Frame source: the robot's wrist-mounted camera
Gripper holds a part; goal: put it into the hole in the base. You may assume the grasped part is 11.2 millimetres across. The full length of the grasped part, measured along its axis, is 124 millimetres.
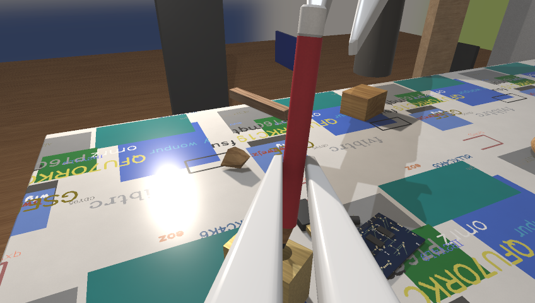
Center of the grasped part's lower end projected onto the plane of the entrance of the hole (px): [282, 251]
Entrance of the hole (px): [281, 252]
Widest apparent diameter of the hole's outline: 21 px
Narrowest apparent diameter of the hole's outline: 16 px
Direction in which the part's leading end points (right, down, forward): [-0.09, 0.93, 0.35]
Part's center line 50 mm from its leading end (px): [293, 166]
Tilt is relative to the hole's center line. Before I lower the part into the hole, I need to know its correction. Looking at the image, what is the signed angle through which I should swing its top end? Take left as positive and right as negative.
4.2°
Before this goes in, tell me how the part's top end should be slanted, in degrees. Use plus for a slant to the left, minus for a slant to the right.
+4.2°
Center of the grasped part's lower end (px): [283, 248]
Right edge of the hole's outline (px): [292, 252]
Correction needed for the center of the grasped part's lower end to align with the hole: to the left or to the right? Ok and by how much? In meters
Left, 0.001 m
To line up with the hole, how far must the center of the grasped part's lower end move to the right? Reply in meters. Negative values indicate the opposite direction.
-0.001
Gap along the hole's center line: 0.002 m
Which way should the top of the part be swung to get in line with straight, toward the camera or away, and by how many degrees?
Toward the camera, 9.6°
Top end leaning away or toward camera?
away
